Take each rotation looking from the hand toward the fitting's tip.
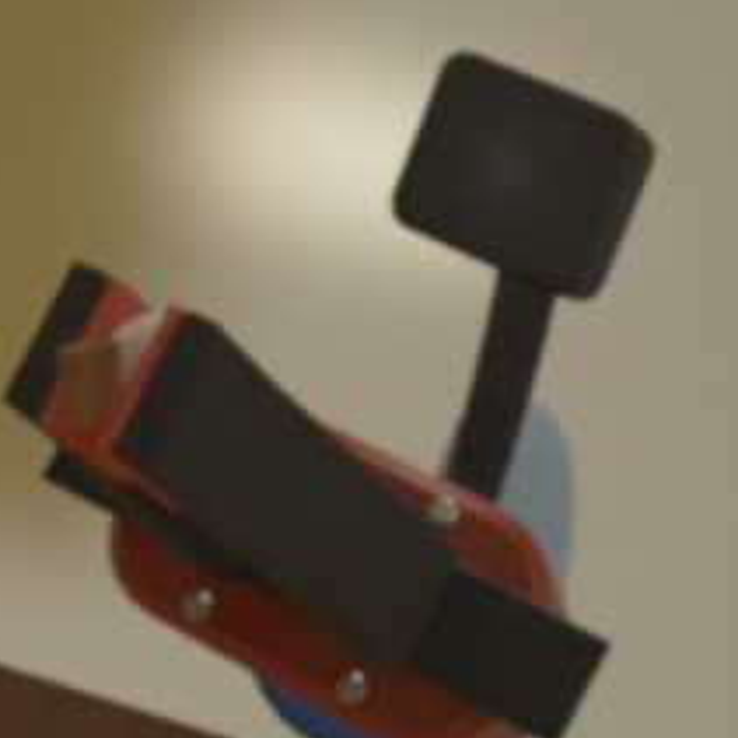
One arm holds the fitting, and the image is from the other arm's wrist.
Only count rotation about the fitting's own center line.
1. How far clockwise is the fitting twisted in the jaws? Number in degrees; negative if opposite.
18
